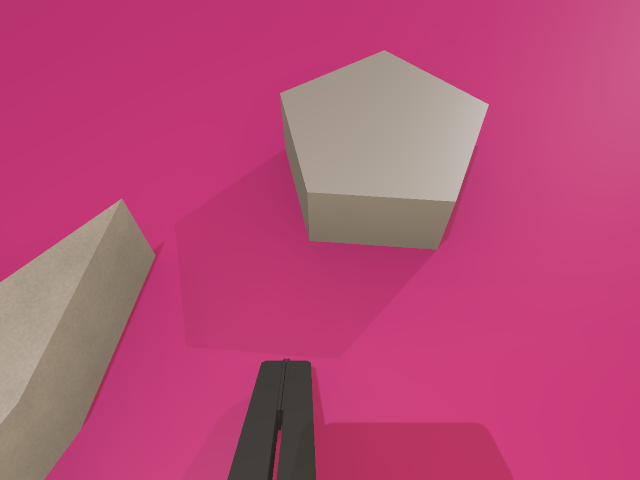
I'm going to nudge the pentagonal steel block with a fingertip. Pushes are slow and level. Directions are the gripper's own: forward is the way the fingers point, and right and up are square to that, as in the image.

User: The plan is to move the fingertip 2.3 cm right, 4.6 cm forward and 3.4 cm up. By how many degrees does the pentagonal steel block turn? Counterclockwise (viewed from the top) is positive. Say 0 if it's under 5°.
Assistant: 0

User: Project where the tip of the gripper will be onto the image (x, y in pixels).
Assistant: (362, 196)

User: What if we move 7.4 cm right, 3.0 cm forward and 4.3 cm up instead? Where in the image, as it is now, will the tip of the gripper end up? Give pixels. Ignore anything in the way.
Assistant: (542, 184)
